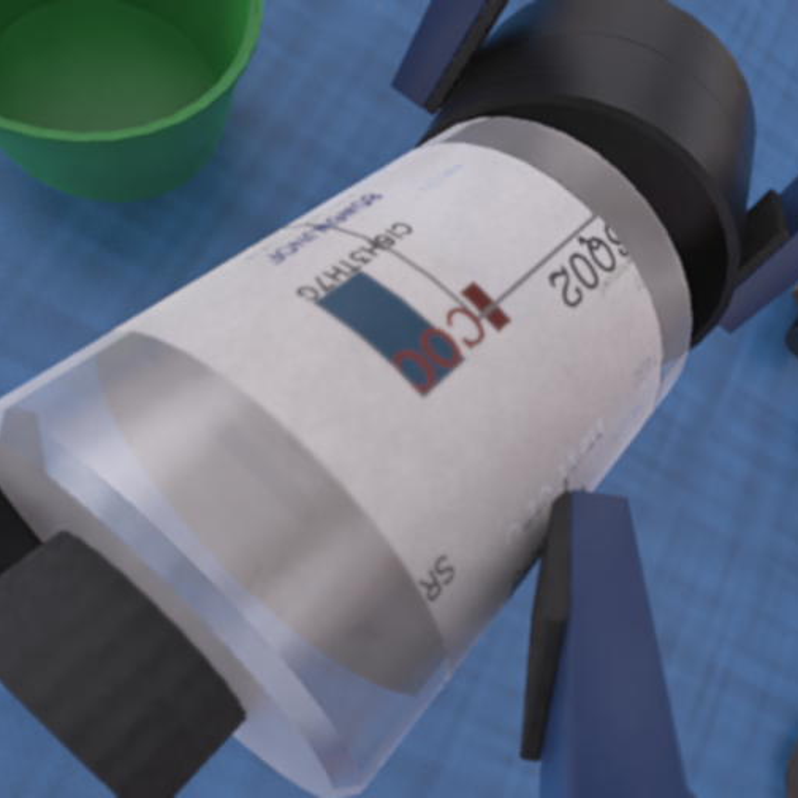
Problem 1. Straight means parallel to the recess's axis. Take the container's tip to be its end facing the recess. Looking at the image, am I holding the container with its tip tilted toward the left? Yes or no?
No
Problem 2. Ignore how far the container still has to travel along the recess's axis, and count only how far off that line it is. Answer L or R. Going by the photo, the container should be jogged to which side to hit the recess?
R
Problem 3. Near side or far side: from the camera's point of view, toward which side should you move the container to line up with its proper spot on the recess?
Far side
